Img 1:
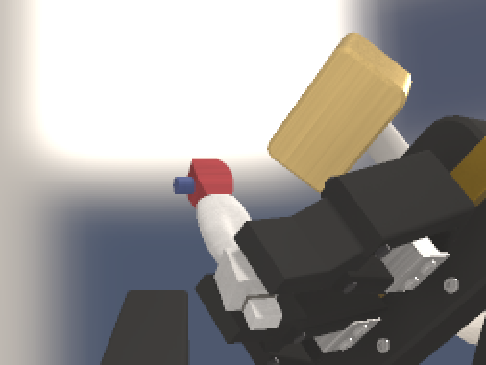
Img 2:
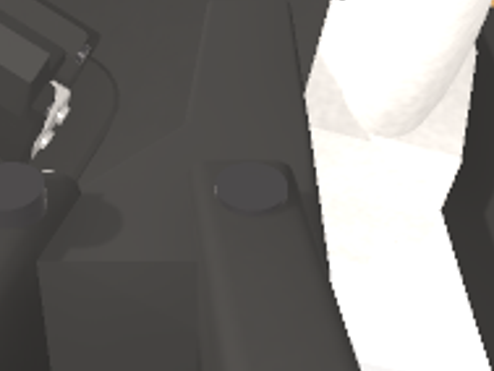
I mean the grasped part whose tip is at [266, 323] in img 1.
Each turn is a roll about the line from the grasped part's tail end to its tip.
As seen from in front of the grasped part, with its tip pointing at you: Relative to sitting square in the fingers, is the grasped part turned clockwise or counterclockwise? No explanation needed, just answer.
Counterclockwise
